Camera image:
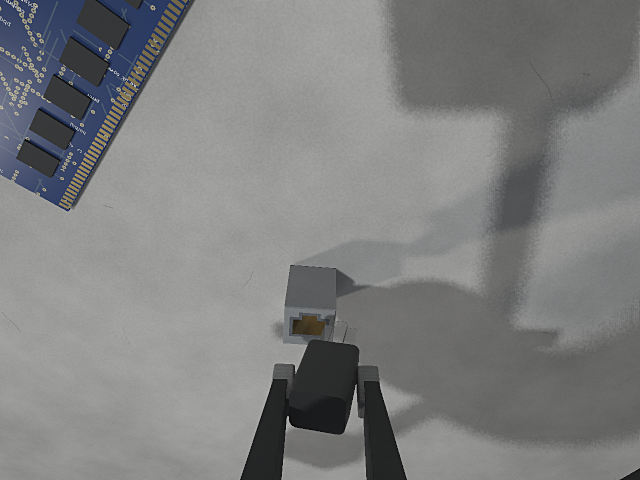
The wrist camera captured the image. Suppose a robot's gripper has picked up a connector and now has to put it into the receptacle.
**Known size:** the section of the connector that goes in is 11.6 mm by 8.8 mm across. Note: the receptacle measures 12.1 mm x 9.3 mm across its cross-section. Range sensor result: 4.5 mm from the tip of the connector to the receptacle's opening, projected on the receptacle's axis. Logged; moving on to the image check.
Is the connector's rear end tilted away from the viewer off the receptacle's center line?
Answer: No

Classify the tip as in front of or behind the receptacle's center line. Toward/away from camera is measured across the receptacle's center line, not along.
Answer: In front

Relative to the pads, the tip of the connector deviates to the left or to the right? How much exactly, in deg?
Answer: 10.3 degrees right

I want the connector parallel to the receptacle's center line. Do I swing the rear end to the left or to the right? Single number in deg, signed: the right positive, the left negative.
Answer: 10.3

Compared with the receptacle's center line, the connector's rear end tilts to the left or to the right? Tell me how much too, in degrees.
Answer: 10.3 degrees left

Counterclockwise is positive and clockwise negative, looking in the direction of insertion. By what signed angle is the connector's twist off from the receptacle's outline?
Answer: +3.7°

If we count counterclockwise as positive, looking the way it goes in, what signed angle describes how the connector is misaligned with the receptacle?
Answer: 3.7°

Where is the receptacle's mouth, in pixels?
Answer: [308, 327]

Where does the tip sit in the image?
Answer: [340, 334]

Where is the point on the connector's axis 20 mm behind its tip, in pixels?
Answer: [330, 367]

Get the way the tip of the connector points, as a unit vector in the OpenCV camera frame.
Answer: [0.20, -0.34, 0.92]

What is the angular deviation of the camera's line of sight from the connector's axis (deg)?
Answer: 33.0

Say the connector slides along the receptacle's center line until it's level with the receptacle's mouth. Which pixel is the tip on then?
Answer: [340, 325]

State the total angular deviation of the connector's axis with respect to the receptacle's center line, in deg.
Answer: 14.9
